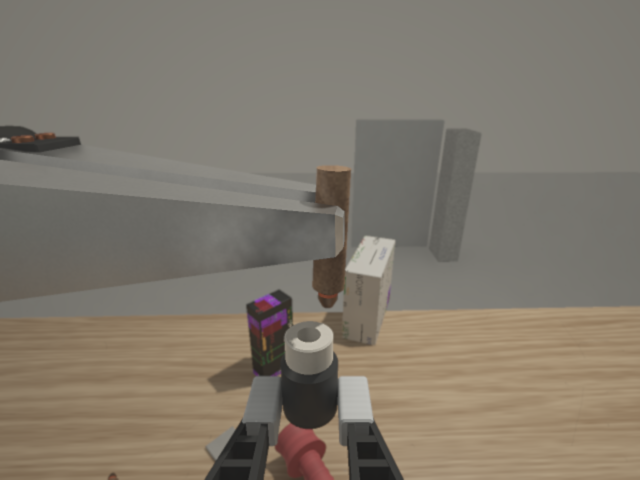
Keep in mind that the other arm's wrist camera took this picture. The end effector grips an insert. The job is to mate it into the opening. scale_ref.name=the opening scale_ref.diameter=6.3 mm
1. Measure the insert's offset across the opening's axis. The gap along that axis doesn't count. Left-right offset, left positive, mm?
-5.2 mm

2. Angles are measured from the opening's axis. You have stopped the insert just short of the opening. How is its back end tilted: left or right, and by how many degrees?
Right, 2°

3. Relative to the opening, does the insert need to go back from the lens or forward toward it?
Forward toward the lens, 11.8 mm.
